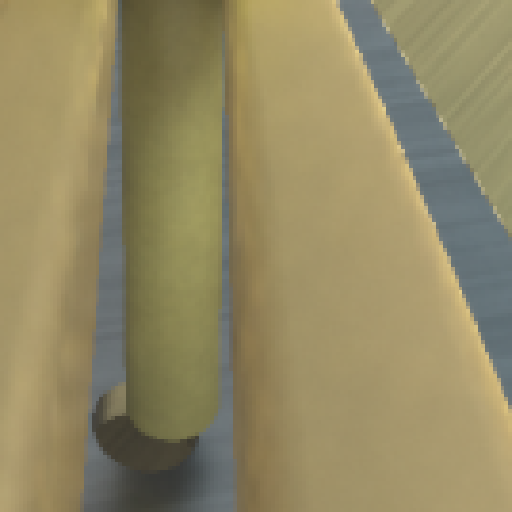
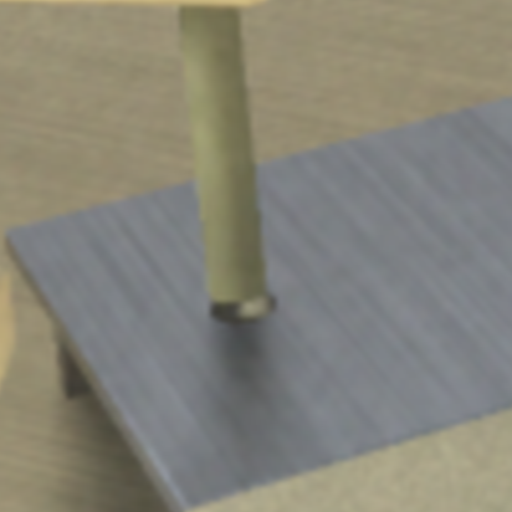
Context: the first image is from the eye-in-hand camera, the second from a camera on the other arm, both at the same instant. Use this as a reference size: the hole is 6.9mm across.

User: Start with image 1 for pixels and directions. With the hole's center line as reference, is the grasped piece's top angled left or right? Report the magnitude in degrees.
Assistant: left, 7°

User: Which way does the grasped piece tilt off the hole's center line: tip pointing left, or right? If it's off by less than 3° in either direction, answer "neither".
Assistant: right

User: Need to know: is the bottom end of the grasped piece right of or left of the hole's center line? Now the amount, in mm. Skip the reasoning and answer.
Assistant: right, 1.4 mm

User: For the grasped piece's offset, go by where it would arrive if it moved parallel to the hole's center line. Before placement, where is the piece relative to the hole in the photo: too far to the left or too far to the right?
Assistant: It's too far to the right.

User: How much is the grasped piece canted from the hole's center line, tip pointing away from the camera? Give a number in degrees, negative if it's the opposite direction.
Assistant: +1

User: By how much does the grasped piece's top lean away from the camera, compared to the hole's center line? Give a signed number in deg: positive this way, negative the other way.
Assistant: -1
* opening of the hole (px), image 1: (145, 425)
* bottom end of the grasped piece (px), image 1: (172, 404)
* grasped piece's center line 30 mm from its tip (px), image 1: (171, 22)
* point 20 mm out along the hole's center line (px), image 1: (186, 181)
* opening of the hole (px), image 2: (243, 306)
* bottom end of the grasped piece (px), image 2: (238, 294)
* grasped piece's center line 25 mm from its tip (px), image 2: (213, 55)
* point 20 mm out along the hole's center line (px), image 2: (225, 127)
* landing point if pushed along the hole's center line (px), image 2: (240, 314)
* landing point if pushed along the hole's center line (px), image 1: (168, 430)
